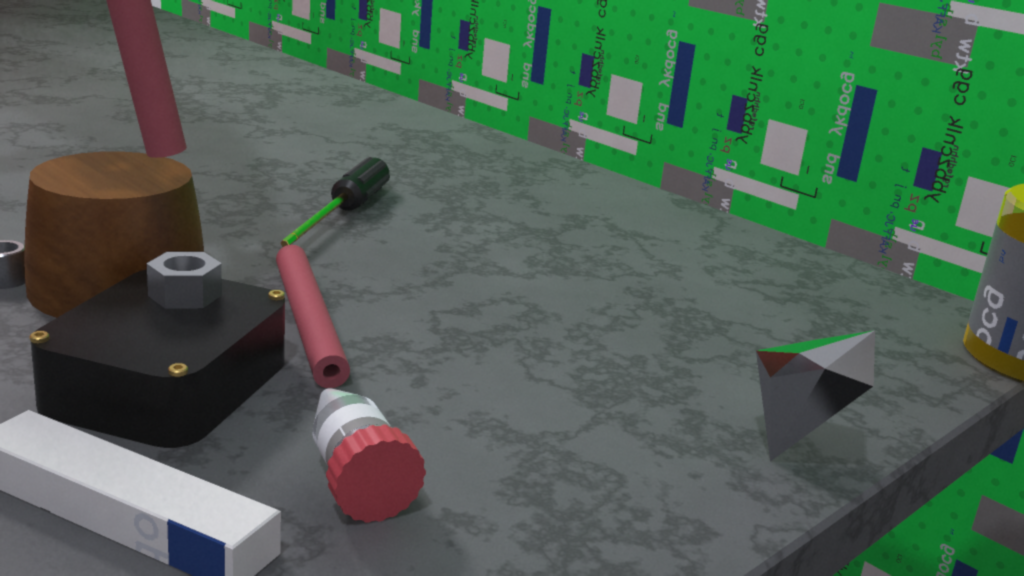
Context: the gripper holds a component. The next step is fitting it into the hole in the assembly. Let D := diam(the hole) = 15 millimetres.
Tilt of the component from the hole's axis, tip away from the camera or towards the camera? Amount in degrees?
1 degree away

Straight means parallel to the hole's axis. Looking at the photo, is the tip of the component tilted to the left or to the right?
To the right.

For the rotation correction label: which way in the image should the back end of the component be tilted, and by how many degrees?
Right, 11°

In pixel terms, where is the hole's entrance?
(184, 263)

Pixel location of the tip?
(166, 150)

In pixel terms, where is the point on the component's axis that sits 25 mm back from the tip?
(149, 81)

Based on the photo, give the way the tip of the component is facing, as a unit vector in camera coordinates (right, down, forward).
[0.10, 0.89, 0.45]

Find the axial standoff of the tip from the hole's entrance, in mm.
43.3

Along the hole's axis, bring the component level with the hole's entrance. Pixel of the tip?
(170, 264)

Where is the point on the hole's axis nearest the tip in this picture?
(181, 150)

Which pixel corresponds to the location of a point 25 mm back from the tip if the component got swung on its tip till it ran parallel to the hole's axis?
(164, 80)
